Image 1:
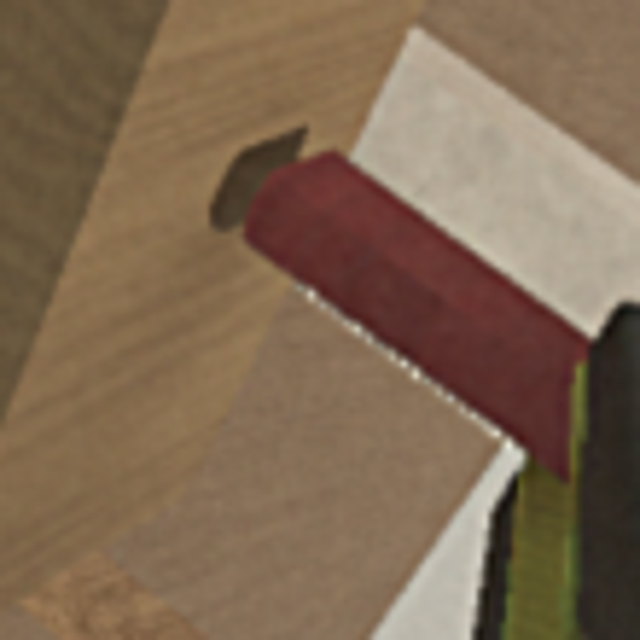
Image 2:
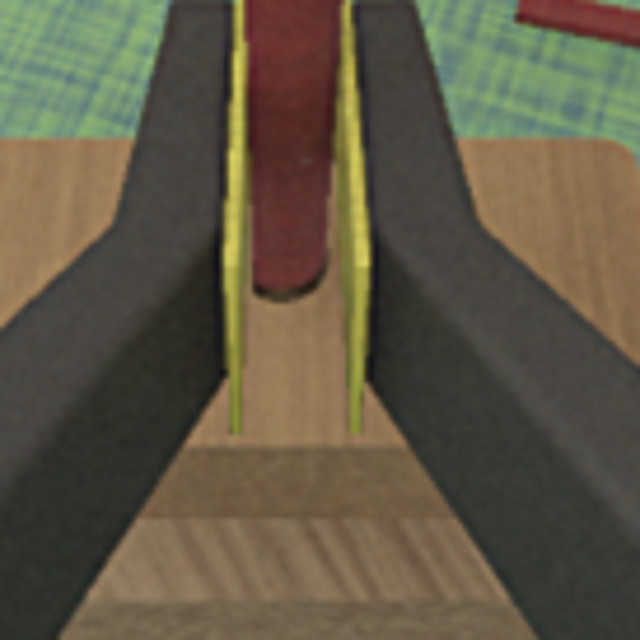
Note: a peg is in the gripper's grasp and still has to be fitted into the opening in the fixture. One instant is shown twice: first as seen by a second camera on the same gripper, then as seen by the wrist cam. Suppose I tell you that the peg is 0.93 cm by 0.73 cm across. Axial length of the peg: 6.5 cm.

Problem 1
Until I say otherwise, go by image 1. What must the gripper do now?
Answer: It's lined up and straight, so slide it straight in.
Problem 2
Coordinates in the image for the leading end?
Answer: [289, 190]
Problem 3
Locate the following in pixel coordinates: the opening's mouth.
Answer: [259, 172]
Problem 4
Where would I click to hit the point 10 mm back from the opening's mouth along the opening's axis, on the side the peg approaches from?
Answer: [375, 258]
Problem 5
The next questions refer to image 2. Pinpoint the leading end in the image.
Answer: [280, 245]
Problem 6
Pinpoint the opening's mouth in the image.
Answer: [281, 257]
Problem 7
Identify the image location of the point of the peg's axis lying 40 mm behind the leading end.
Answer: [281, 38]
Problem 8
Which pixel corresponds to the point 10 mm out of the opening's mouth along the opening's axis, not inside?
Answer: [281, 216]
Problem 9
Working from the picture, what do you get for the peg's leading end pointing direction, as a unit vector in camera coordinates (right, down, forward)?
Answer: [0.00, 0.52, 0.85]
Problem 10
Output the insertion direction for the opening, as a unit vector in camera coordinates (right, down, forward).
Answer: [0.00, 0.52, 0.85]
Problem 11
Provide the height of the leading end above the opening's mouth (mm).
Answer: 2.3 mm
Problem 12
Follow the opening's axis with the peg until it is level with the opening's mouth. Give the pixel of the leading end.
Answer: [280, 254]
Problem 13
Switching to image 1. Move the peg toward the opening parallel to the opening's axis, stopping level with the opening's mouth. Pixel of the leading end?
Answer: [261, 170]
